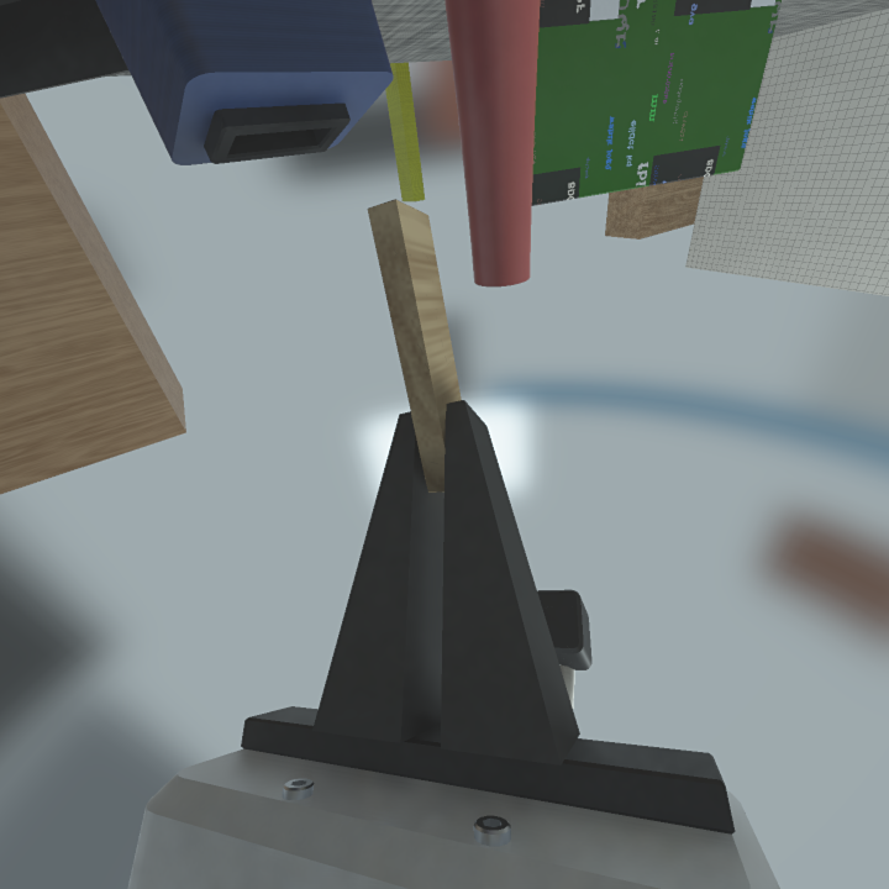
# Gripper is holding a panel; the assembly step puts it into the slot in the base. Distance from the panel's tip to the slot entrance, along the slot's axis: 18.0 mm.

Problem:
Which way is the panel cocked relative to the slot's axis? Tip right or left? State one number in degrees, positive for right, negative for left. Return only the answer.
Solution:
+8
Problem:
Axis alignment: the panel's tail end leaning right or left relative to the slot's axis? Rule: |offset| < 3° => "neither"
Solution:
left
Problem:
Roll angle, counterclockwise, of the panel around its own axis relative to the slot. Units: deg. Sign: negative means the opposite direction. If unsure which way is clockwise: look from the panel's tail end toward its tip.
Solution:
-33
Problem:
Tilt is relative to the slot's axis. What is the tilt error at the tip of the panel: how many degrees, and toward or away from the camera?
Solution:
5° away from the camera
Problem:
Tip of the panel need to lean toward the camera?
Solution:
Yes
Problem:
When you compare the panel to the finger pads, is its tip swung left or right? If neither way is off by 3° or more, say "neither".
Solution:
right
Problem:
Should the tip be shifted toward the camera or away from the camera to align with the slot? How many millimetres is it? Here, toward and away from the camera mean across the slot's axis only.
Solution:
2 mm toward
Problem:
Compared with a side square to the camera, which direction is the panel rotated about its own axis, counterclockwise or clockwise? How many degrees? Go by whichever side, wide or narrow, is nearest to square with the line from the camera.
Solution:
22° counterclockwise
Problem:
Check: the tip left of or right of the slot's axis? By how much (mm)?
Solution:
19 mm right
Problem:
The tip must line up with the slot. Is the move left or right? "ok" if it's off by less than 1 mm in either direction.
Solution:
left
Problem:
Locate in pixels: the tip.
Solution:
(400, 211)
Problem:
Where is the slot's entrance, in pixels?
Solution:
(282, 142)
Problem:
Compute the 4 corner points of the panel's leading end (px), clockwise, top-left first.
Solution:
(367, 208), (395, 198), (428, 214), (403, 221)
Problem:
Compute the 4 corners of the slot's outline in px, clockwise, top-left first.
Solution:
(237, 136), (334, 128), (319, 147), (228, 157)
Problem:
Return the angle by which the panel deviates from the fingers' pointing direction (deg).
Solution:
40
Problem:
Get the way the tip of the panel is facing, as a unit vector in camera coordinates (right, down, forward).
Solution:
[-0.18, -0.94, -0.27]
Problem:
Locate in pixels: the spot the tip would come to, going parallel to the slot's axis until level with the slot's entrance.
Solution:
(370, 116)
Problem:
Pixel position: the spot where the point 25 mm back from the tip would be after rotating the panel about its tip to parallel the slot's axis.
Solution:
(435, 323)
